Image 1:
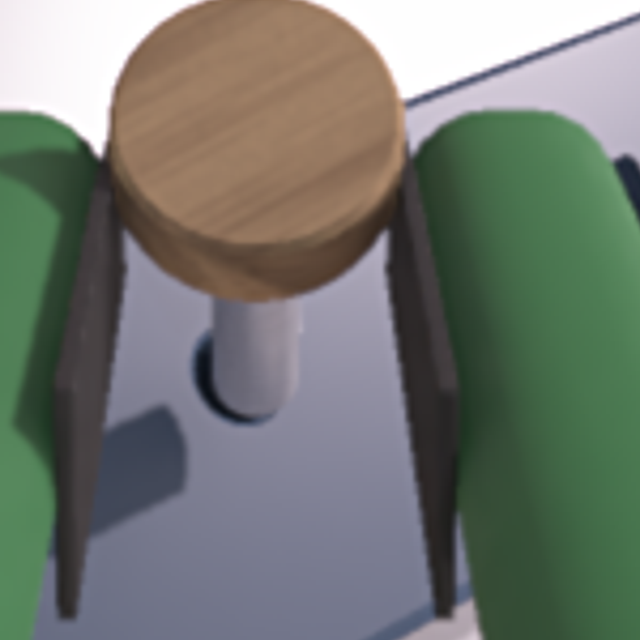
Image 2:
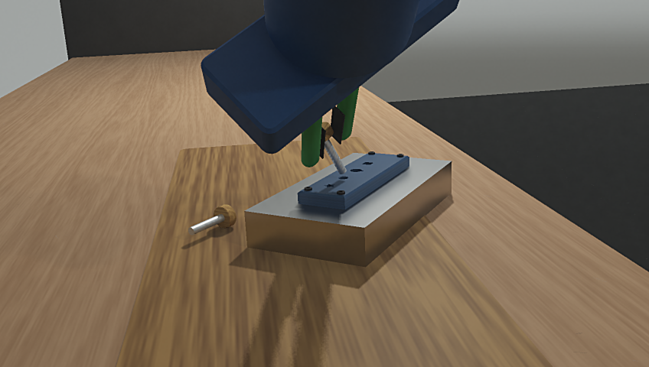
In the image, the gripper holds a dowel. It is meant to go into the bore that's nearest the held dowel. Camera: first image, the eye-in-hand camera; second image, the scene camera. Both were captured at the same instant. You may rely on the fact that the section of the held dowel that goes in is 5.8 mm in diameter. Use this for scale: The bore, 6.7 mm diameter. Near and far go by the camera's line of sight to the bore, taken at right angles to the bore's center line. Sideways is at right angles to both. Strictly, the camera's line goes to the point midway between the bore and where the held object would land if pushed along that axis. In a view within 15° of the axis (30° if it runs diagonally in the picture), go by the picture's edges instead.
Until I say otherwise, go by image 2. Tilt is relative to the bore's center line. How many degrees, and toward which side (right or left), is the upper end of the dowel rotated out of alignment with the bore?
24° to the left
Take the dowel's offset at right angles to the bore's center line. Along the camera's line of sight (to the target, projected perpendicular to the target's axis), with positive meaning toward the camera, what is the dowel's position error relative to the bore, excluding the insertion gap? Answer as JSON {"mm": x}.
{"mm": 2.6}
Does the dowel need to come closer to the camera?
No.
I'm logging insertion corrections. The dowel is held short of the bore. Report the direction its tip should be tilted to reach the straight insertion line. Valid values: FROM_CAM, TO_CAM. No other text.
TO_CAM
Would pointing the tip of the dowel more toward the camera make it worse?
No
